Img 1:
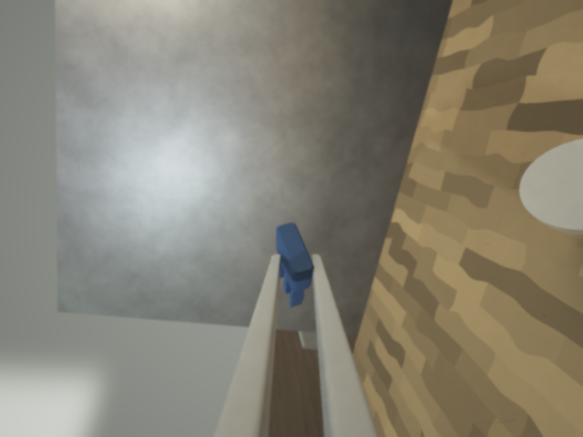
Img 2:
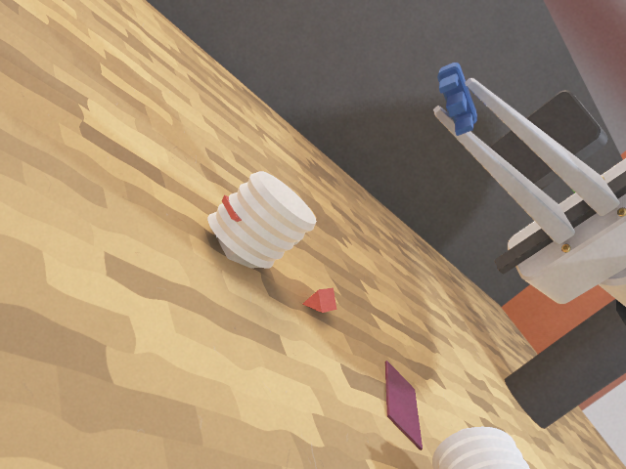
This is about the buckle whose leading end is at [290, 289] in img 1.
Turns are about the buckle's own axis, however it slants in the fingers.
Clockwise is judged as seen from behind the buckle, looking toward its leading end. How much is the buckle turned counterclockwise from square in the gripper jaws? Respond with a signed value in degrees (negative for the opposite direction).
20
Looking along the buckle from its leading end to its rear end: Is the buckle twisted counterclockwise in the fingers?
no
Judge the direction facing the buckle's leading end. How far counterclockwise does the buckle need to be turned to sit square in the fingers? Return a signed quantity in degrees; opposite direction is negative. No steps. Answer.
20
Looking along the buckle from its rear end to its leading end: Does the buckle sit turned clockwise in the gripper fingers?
no
